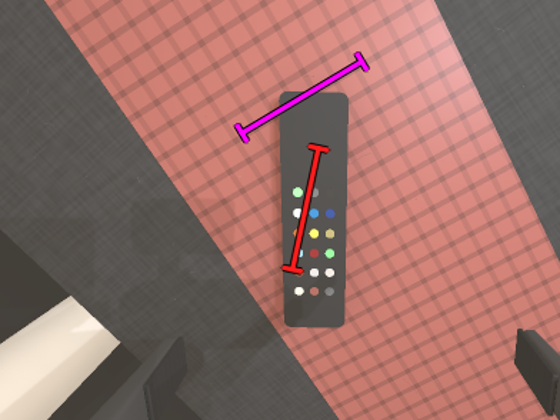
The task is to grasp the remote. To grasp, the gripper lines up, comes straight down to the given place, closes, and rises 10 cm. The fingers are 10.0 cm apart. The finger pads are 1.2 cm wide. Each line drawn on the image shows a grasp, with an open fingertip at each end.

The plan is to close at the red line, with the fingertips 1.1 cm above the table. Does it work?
No
